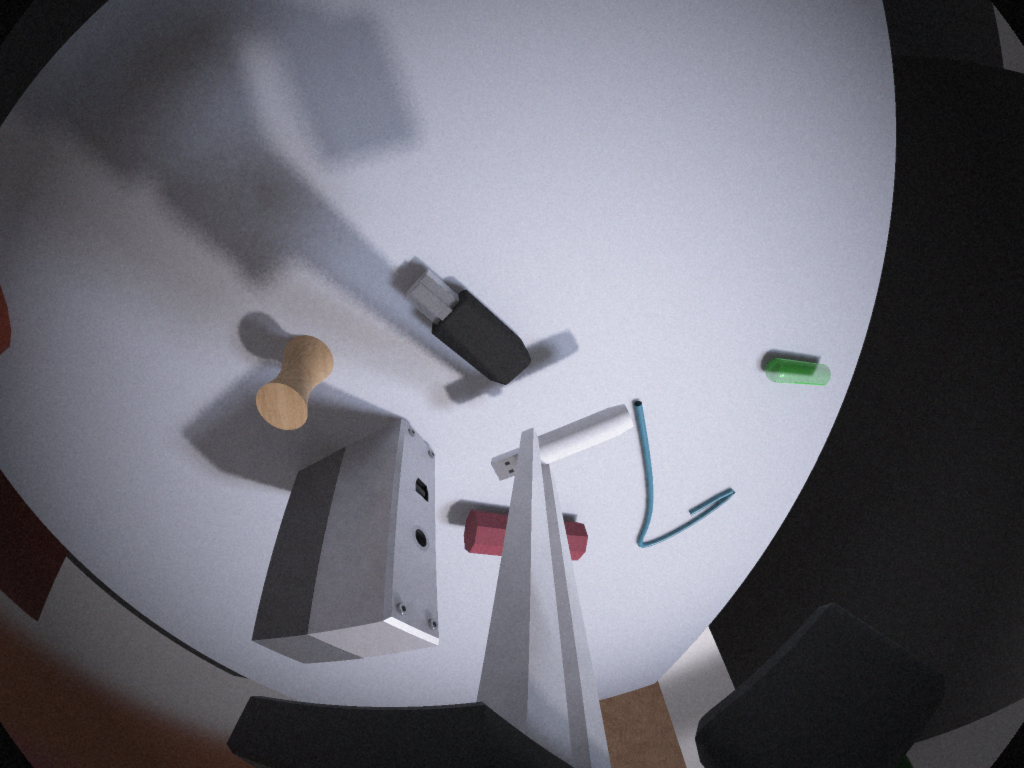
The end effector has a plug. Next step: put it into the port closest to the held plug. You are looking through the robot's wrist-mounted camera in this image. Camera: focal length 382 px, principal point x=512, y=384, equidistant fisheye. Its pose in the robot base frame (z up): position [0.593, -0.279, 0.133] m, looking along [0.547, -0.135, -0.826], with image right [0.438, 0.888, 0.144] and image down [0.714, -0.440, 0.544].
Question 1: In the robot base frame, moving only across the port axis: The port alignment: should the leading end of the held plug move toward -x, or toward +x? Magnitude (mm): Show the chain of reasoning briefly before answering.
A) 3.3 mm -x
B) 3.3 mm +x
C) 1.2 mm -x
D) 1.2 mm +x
Move toward the bottom of the picture ≈ -3.8 mm, along [0.73, 0.00, 0.68]
Move further from the camera ≈ -0.8 mm, along [0.68, 0.00, -0.73]
x: -3.8 × 0.73 + -0.8 × 0.68 = -3.3 mm
Answer: A
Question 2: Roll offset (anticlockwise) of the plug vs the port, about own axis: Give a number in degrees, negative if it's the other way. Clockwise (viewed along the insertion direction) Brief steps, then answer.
Across its leading end, its midline runs from x=491, y=459 to x=500, y=476
Matched to the port, that would run from x=491, y=461 to x=500, y=474
So it's rolled about 19° clockwise
Answer: -19
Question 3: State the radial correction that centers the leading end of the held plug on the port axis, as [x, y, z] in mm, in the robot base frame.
[-3.3, 0.0, -2.0]
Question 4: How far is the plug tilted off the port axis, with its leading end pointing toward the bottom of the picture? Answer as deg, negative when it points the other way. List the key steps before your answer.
Leading end at x=495, y=467
50 mm back along its center line: x=621, y=417
If it were straight, that would be at x=618, y=409
The difference has a component of 8.7 px toward the bottom of the picture
At about 2.75 px/mm, that's 8.7 / 2.75 = 3.2 mm
Its tail end leans asin(3.2 / 50) = 4° that way, so its leading end points toward the top of the picture
Answer: -4
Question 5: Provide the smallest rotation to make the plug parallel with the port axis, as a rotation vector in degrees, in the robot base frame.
[-2, 0, 3]
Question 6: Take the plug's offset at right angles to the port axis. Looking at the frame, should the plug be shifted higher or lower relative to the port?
Higher
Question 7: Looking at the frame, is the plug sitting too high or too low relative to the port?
Too low
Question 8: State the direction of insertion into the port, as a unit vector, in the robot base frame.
[0.00, -1.00, 0.00]
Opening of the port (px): x=422, y=489
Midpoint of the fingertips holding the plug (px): x=537, y=448
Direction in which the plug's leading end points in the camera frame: [-0.91, 0.38, 0.14]
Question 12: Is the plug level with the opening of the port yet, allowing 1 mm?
No
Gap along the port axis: 31.3 mm
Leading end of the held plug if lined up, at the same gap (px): x=490, y=458
